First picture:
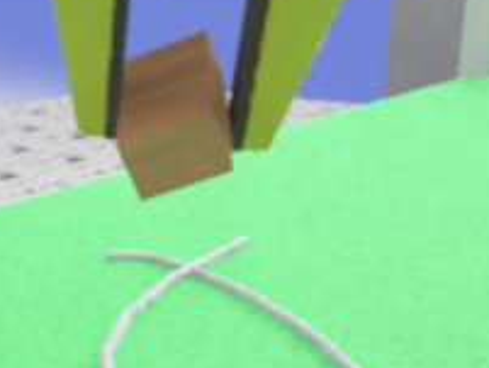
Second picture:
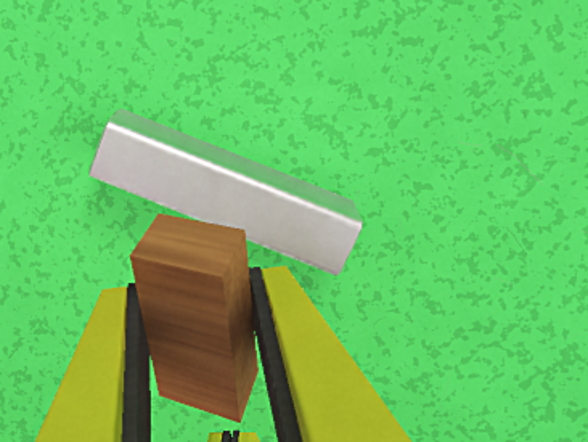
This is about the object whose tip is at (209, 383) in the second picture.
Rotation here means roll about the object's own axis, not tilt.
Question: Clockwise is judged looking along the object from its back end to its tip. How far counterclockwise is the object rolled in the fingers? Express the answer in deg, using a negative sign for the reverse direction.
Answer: -27
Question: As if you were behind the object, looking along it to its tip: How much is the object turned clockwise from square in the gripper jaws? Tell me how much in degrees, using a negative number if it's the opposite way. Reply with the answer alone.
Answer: 27
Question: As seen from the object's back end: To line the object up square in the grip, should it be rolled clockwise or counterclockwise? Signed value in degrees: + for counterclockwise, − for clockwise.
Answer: 27
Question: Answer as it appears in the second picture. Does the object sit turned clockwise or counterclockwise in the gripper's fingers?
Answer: Clockwise
